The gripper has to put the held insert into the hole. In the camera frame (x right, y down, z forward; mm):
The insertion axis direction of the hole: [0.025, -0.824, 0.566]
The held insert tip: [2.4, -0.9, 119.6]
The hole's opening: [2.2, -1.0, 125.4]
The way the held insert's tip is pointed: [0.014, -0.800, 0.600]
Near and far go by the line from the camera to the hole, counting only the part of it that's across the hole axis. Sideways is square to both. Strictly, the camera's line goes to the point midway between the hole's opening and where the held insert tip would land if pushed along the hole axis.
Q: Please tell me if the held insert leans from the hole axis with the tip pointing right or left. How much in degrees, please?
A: 1 degree left
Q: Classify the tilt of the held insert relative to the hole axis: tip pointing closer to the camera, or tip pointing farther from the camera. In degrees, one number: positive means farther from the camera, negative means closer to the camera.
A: 2
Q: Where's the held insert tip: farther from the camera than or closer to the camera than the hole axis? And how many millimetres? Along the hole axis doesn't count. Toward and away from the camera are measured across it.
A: 4.7 mm closer
